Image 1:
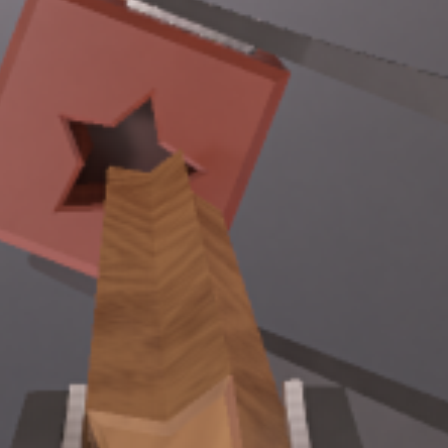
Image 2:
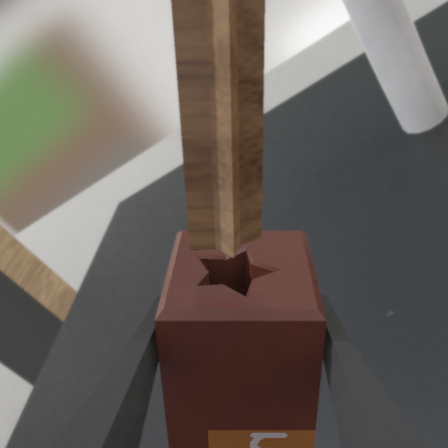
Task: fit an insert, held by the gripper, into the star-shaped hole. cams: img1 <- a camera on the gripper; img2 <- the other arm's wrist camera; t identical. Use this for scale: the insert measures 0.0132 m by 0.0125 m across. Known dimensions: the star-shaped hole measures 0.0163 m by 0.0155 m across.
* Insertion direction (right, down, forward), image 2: [0.00, 0.89, 0.46]
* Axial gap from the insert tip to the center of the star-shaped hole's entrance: 9.7 mm
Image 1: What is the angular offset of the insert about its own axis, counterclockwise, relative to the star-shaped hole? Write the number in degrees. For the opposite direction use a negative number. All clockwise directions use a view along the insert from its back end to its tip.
-1
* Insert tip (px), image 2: [223, 239]
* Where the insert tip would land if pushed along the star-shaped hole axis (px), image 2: [224, 283]
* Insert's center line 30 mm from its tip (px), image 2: [217, 69]
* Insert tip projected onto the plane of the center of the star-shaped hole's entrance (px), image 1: [159, 193]
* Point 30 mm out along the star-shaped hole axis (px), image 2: [230, 121]
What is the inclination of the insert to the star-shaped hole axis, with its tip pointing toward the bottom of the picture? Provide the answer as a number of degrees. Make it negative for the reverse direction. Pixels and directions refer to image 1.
-1
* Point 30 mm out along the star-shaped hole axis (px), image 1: [110, 204]
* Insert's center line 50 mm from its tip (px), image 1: [167, 310]
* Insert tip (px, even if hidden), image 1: [157, 206]
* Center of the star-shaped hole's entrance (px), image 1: [124, 166]
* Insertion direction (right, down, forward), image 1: [0.02, -0.06, 1.00]
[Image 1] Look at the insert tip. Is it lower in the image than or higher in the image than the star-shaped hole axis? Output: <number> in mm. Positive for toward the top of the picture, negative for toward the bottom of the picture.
-3.1
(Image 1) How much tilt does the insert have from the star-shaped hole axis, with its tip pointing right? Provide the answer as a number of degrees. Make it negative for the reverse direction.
-2
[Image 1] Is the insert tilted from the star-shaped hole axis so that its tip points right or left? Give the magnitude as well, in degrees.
Left, 2 degrees
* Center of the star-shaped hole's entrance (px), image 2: [232, 269]
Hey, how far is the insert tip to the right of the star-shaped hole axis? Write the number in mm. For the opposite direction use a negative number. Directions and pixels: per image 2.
-1.6
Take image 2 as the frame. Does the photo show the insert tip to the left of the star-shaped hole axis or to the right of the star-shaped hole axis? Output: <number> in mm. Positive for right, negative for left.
-1.6
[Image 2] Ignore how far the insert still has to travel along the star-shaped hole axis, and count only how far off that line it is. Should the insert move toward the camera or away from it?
away
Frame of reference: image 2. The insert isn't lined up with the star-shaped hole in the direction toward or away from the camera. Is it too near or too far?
Too near
